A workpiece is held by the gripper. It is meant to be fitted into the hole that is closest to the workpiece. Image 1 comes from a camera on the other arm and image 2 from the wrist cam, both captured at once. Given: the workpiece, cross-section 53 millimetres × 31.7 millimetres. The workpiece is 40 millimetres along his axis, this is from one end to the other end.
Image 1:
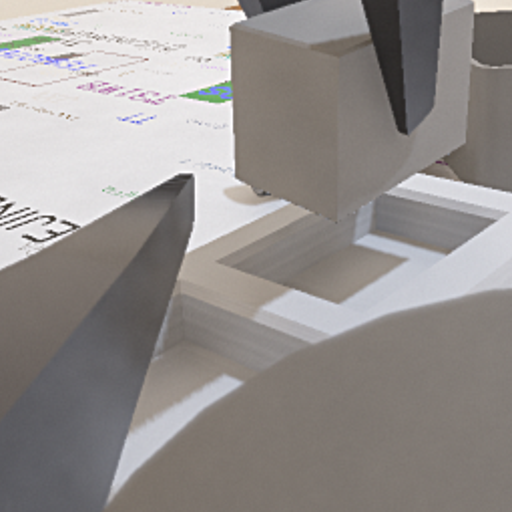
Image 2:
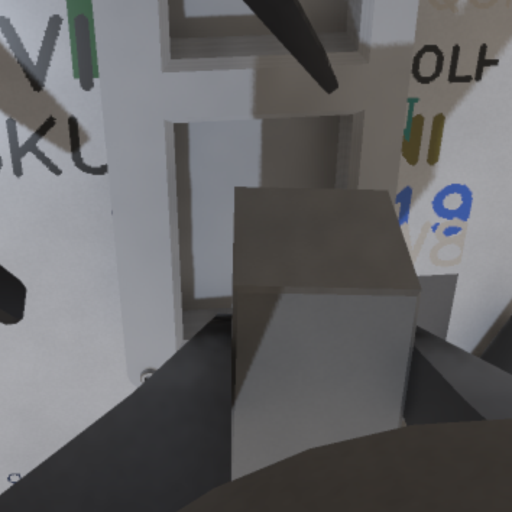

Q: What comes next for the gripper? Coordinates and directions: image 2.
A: Tilt the workpiece's tail end 5.4° right and 6.0° away from the camera, pivoting on its leading end. Move the workpiece 0.56 cm left and 0.55 cm towards the camera. Then guide it straight in.

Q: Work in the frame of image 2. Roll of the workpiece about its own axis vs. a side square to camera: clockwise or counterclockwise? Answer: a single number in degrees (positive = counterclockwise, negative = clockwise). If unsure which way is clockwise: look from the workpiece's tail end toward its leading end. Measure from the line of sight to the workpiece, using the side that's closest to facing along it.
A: -9.0
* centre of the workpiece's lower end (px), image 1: (355, 163)
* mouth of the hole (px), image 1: (369, 235)
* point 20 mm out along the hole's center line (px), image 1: (367, 158)
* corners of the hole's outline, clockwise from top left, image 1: (226, 260), (375, 184), (499, 213), (361, 306)
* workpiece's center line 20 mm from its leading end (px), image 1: (356, 88)
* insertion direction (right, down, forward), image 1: [0.04, 0.97, 0.24]
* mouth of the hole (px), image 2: (263, 240)
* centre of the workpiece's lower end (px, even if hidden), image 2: (303, 294)
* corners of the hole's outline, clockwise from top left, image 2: (173, 127), (355, 118), (337, 333), (183, 345)
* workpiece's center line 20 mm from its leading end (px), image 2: (309, 348)
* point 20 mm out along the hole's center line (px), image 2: (276, 291)
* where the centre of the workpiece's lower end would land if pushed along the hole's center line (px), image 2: (291, 252)
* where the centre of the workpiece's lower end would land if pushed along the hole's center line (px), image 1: (357, 224)

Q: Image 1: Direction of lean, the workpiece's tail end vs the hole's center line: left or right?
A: right

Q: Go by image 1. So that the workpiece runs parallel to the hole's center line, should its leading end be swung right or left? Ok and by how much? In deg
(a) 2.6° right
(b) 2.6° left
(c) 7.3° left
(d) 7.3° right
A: a
